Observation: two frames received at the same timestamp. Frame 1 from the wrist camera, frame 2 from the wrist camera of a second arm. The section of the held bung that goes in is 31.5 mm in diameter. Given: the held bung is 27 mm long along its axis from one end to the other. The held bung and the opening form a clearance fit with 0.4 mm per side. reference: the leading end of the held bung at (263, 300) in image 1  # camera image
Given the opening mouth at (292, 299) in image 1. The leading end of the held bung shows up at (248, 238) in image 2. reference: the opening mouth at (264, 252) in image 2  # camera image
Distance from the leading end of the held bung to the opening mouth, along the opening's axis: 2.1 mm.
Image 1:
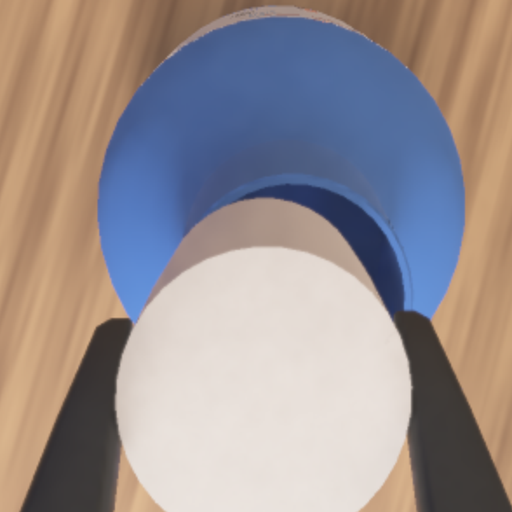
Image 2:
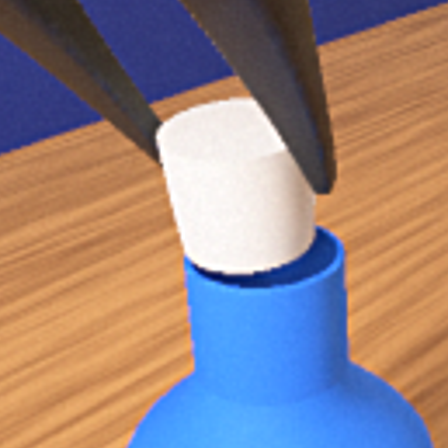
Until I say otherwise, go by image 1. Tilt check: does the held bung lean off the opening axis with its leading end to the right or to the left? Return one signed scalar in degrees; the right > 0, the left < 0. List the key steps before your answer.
Leading end at (263, 300)
20 mm back along its center line: (264, 368)
If it were straight, that would be at (264, 359)
The difference has a component of 0.6 px to the left
At about 8.35 px/mm, that's 0.6 / 8.35 = 0.1 mm
Its tail end leans asin(0.1 / 20) = 0° that way
Answer: 0
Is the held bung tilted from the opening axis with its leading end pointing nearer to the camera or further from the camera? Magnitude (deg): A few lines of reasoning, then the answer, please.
Leading end at (263, 300)
20 mm back along its center line: (264, 368)
If it were straight, that would be at (264, 359)
The difference has a component of 9.6 px further from the camera
At about 8.68 px/mm, that's 9.6 / 8.68 = 1.1 mm
Its tail end leans asin(1.1 / 20) = 3° that way, so its leading end points nearer to the camera
Answer: Nearer, 3 degrees
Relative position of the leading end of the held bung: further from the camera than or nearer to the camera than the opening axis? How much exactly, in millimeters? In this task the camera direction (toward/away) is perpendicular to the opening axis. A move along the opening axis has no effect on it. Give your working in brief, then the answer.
Image 1: leading end at (263, 300), opening at (292, 299)
Image 2: leading end at (248, 238), opening at (264, 252)
Let g be the gap along the axis, d the offset away from image 1's camera, and s the offset to the right in image 1
s ≈ -4.1 mm
In image 1 it looks -0.3 mm out along the axis: 0.32 g + 0.95 d + 0.04 s = -0.3
In image 2 it looks 3.1 mm out along the axis: 0.89 g - 0.4 d - 0.21 s = 3.1
Solving: g = 2.1 mm, d = -0.9 mm
Answer: Nearer, 0.9 mm
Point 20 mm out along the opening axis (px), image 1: (297, 357)
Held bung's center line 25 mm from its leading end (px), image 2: (237, 134)
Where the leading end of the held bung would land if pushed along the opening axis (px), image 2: (249, 247)
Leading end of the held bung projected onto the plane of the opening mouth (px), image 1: (263, 295)
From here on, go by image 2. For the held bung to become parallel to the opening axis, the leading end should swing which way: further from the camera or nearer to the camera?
Nearer
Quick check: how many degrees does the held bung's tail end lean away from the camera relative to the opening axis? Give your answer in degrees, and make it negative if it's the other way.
-3
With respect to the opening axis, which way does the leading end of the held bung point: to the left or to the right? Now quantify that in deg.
Right, 2 degrees
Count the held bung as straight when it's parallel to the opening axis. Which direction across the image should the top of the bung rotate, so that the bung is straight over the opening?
Right
